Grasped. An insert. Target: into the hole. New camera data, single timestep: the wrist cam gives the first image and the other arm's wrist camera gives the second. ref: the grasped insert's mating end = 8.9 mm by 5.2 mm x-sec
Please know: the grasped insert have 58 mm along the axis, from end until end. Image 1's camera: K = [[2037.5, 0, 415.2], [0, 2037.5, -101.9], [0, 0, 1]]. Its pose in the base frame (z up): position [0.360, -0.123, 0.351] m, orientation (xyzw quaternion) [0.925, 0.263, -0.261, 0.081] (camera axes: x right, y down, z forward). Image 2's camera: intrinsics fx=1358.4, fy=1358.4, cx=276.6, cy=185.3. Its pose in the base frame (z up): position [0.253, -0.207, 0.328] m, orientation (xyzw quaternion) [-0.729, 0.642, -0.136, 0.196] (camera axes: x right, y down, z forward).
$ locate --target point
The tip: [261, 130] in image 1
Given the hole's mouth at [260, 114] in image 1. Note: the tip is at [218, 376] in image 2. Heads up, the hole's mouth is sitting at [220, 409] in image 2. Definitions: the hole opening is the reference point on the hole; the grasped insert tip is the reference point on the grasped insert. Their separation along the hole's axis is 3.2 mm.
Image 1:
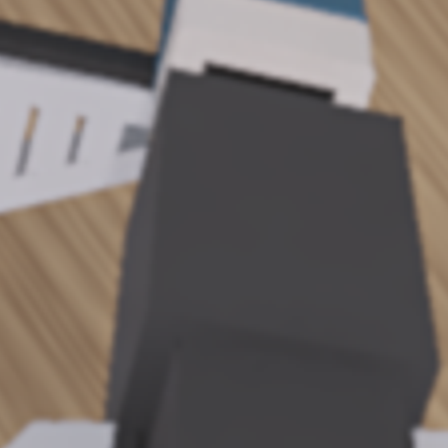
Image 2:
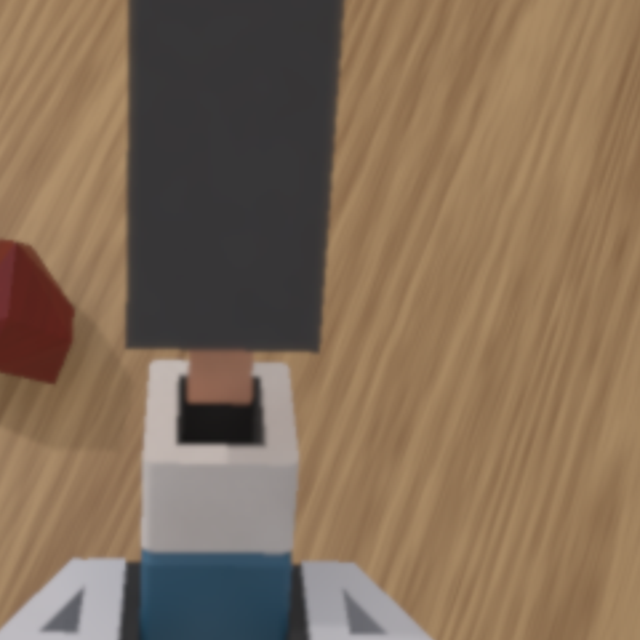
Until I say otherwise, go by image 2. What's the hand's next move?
It's lined up and straight, so guide it straight in.
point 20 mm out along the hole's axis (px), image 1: [260, 240]
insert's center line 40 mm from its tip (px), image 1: [265, 429]
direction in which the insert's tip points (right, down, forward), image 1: [-0.08, -0.36, 0.93]
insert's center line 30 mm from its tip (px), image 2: [232, 32]
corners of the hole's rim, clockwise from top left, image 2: [183, 378], [255, 379], [259, 443], [181, 441]
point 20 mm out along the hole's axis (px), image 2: [228, 193]
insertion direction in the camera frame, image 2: [-0.05, 0.92, 0.38]
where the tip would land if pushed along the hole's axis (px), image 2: [217, 408]
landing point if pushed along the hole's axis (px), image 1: [261, 112]

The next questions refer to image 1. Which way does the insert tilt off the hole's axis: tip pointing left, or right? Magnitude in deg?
0°
